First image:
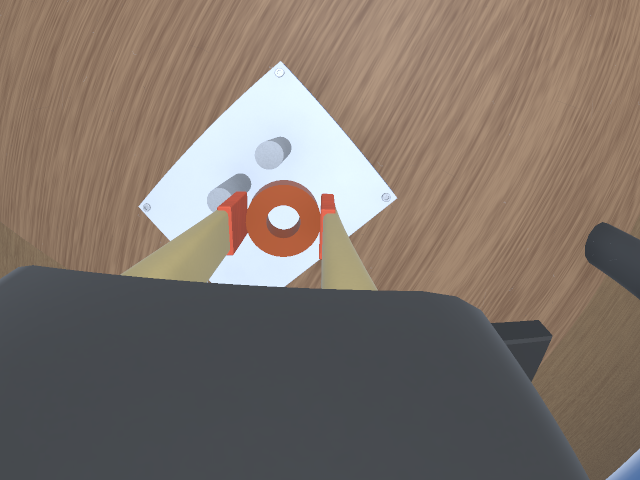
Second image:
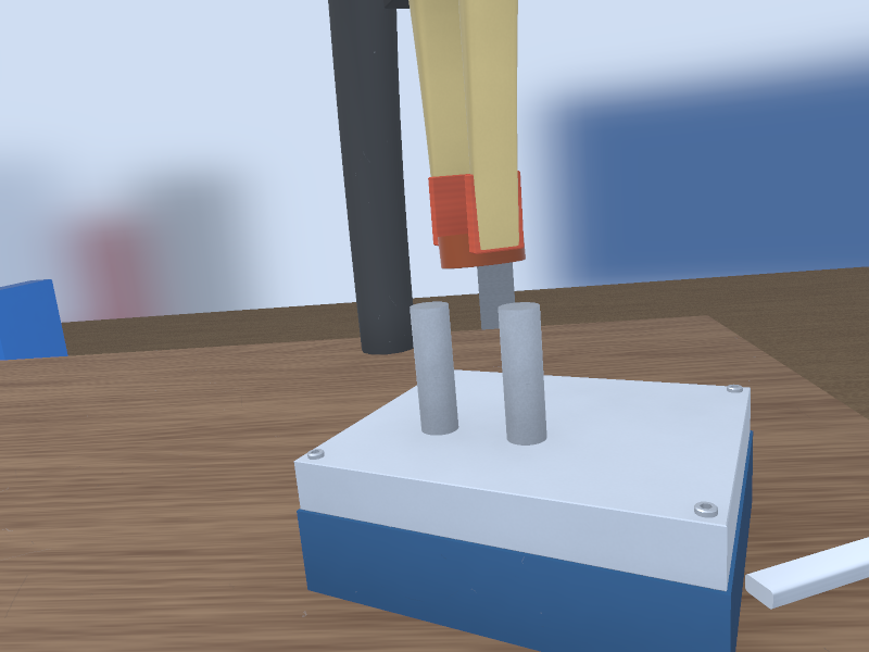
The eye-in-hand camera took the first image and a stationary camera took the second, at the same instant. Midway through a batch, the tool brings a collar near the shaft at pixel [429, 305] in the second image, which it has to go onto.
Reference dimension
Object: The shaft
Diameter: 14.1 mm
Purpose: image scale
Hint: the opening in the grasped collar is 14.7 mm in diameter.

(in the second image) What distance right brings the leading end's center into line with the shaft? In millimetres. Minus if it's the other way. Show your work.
Leading end at (483, 264), shaft at (429, 305)
Gap along the axis ≈ 11.3 mm
Pushed straight on, it lands at (485, 292)
Its miss has a component of 57.2 px right
Scale that way ≈ 2.67 px/mm
Offset = 57.2 / 2.67 = 21.4 mm
So: -21.4
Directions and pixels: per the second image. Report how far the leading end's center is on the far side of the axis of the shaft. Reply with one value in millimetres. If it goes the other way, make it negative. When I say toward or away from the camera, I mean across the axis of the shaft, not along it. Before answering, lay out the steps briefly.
Leading end at (483, 264), shaft at (429, 305)
Gap along the axis ≈ 11.3 mm
Pushed straight on, it lands at (485, 292)
Its miss has a component of 7.9 px away from the camera
Scale that way ≈ 0.46 px/mm
Offset = 7.9 / 0.46 = 17.2 mm
So: 17.2
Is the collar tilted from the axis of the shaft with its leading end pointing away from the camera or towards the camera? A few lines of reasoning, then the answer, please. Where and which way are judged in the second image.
If it were straight, the collar would be seen about 83° from end-on
It's seen about 87° from end-on
Its tail end leans 87 - 83 = 4° away from the camera, so its leading end points towards the camera
So: towards
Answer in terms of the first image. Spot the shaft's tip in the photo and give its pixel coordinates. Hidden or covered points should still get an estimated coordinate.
(269, 155)
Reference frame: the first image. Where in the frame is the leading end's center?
(283, 214)
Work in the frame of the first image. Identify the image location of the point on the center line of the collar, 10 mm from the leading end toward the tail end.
(283, 220)
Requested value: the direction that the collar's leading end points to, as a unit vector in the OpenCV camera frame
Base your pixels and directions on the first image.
[-0.08, -0.35, 0.93]
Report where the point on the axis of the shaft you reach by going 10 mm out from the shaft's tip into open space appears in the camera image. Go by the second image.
(426, 278)
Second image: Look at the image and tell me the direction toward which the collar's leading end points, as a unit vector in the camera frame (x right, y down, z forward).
[0.11, 0.99, 0.13]
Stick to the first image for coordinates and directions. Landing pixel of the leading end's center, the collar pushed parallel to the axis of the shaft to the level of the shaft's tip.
(286, 208)
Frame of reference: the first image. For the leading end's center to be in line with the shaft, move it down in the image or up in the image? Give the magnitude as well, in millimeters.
up, 26.5 mm
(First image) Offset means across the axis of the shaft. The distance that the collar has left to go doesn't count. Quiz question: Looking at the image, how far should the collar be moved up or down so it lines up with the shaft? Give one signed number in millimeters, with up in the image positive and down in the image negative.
+26.5 mm
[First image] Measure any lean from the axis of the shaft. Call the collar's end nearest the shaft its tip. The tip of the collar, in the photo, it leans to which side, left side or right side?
left
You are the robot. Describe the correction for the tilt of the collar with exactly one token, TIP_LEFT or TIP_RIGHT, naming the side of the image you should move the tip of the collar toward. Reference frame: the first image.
TIP_RIGHT
